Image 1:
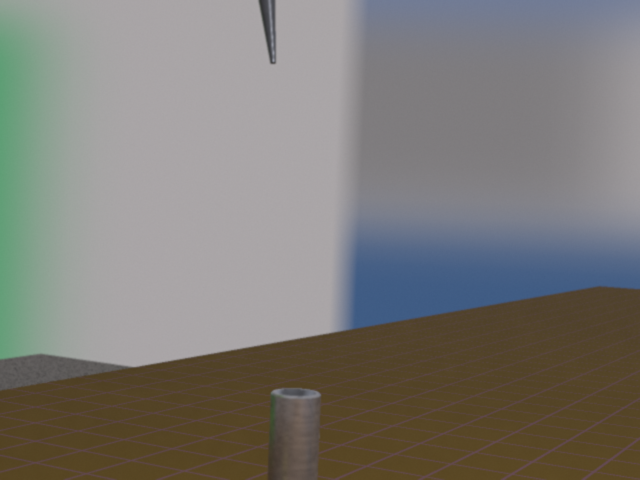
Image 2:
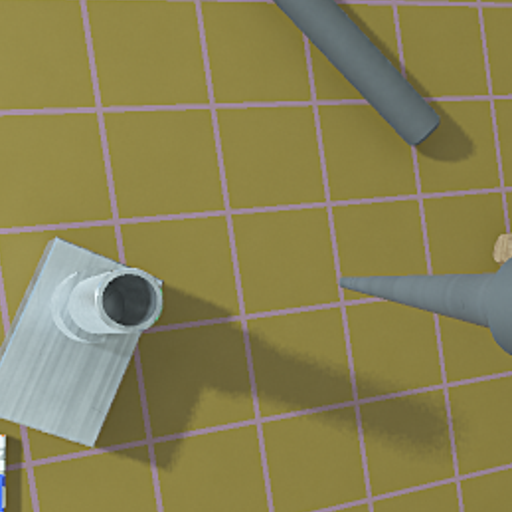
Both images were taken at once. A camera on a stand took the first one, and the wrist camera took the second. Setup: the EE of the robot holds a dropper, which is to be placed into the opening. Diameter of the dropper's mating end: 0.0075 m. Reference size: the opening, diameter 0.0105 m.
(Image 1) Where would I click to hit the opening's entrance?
(295,392)
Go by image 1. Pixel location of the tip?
(273,63)
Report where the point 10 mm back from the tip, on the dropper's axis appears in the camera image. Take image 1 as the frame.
(269,27)
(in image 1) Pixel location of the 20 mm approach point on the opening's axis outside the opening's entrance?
(299,315)
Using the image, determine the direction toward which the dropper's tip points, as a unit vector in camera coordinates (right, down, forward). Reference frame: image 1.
[0.10, 0.97, -0.21]
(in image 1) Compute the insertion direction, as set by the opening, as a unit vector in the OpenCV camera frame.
[-0.04, 1.00, 0.04]
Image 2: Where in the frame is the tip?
(343,282)
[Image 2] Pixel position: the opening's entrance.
(130,300)
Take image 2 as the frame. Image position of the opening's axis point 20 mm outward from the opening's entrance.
(150,296)
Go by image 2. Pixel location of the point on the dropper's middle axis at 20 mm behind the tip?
(436,293)
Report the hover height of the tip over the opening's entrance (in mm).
85.7 mm
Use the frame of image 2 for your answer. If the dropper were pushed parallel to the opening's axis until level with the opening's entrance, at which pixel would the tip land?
(194,301)
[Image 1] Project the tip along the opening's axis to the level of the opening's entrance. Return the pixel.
(260,385)
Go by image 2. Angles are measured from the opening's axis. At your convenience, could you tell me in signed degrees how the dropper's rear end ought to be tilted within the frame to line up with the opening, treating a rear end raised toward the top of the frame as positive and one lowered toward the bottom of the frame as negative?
+6°
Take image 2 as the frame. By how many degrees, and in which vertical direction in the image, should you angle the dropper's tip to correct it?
6° down
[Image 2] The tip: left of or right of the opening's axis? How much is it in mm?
Right, 12.4 mm
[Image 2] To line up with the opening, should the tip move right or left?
Left
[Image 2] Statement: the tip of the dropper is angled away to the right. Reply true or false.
false
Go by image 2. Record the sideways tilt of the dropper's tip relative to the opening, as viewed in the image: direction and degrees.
Left, 15°
